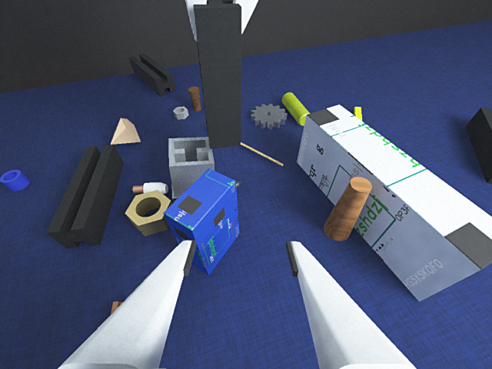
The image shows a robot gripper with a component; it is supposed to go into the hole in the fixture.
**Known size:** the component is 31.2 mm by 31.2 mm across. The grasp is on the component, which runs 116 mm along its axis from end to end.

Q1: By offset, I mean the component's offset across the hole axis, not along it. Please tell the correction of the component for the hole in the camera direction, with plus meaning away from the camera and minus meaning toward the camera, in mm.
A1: -8.5 mm
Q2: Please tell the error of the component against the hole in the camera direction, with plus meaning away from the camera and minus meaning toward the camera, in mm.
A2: +8.5 mm
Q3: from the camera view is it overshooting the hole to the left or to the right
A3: to the right
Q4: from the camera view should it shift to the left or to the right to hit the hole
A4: to the left
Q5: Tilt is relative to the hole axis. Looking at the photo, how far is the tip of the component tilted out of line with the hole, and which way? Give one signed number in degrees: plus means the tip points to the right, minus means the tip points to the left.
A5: 5°
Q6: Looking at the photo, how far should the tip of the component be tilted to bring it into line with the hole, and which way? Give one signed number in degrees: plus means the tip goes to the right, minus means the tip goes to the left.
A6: -5°
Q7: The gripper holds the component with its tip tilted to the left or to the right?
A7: The tip is tilted to the right.
